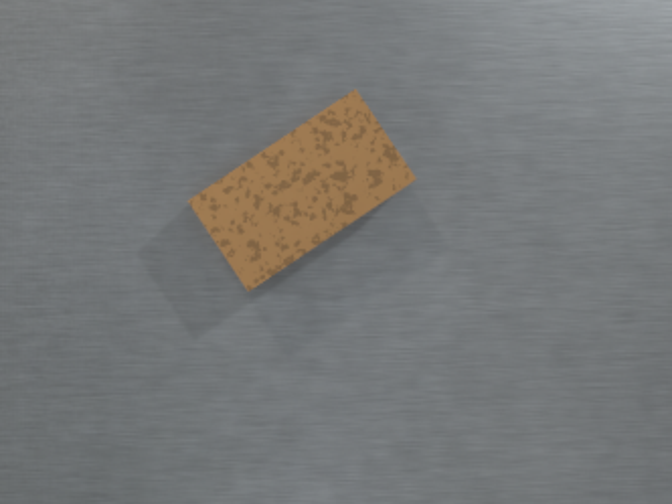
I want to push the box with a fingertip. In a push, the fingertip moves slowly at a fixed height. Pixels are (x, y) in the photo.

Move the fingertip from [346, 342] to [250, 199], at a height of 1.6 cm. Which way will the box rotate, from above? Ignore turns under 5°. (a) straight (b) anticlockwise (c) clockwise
c
